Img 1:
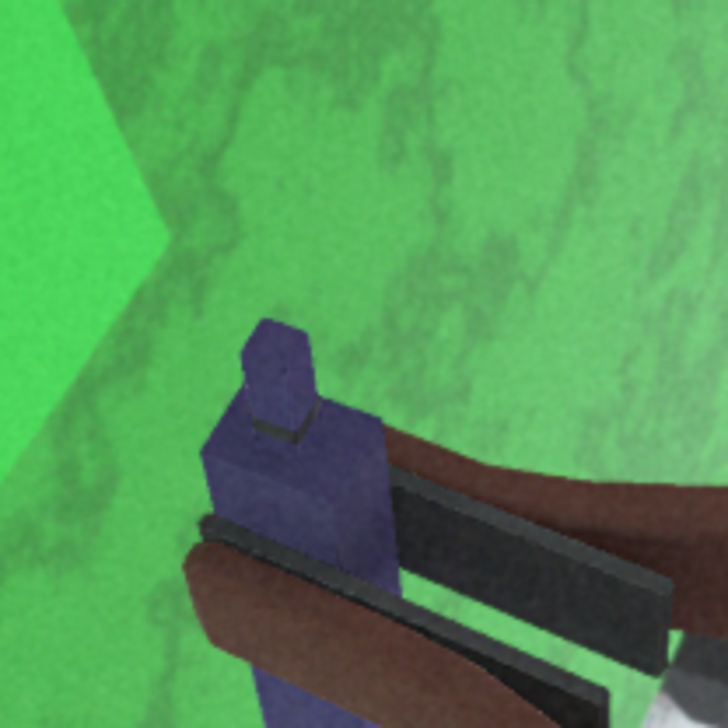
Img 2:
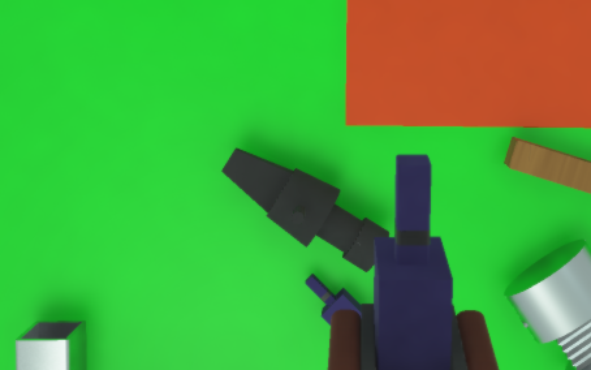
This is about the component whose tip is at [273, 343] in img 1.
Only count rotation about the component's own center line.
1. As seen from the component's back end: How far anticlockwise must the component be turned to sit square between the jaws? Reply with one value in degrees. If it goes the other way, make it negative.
1.8
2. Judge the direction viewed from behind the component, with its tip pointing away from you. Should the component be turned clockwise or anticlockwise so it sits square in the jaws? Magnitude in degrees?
anticlockwise, 1.8 deg
